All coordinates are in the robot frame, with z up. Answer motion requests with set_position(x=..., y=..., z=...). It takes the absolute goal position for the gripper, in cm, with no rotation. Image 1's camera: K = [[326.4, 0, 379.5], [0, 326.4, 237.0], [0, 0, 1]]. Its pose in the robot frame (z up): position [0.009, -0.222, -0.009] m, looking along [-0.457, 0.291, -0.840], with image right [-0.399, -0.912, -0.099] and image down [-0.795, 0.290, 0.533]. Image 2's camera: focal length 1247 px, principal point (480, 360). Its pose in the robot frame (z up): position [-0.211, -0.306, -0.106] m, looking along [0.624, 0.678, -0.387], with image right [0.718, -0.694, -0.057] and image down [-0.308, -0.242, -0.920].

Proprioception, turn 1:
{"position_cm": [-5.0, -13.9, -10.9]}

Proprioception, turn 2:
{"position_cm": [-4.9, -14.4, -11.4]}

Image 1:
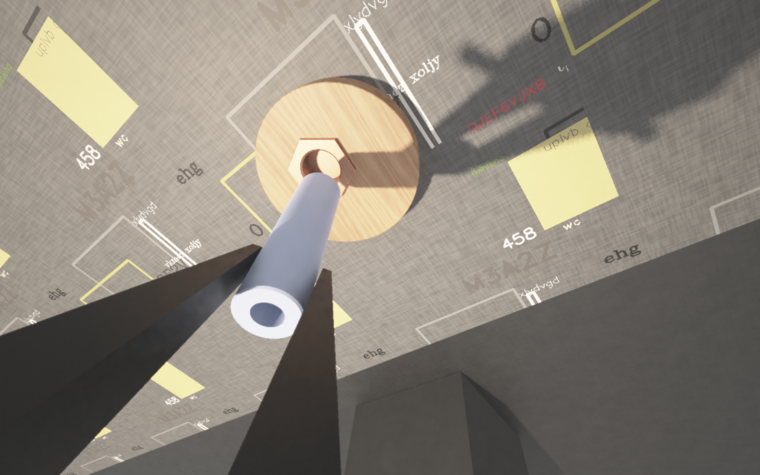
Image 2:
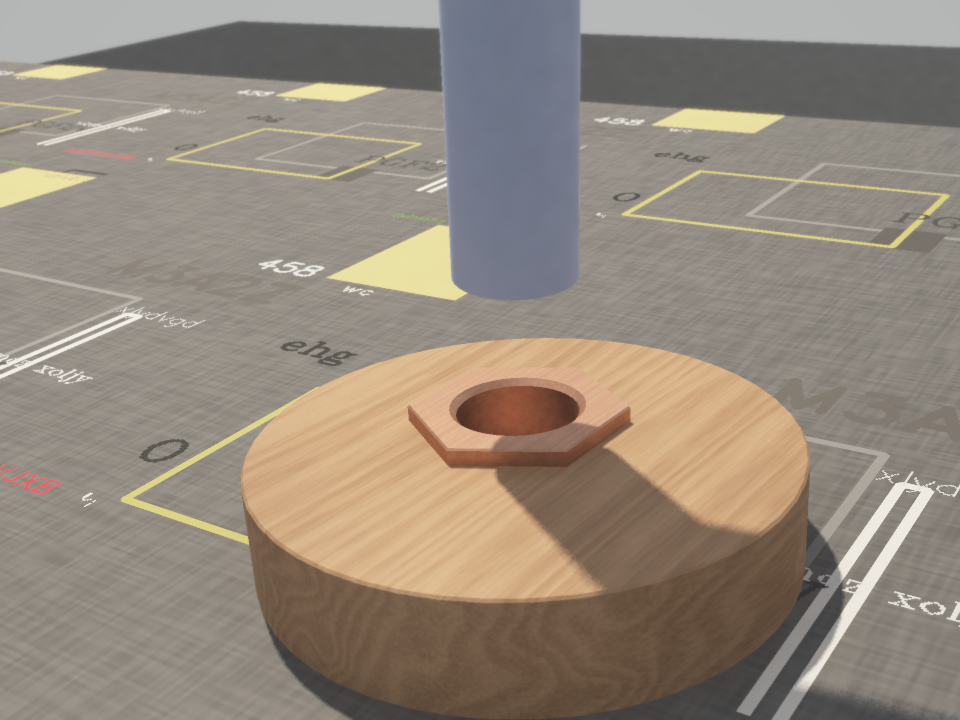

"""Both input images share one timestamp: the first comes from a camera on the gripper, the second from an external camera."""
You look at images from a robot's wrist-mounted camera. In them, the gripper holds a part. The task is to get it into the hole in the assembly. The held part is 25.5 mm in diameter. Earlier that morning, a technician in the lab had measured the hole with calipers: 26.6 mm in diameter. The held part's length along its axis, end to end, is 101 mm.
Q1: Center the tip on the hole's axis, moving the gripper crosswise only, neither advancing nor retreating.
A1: set_position(x=-4.4, y=-13.8, z=-11.4)
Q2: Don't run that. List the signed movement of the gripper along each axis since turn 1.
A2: [0.1, -0.5, -0.5]
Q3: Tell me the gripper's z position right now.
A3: -11.4
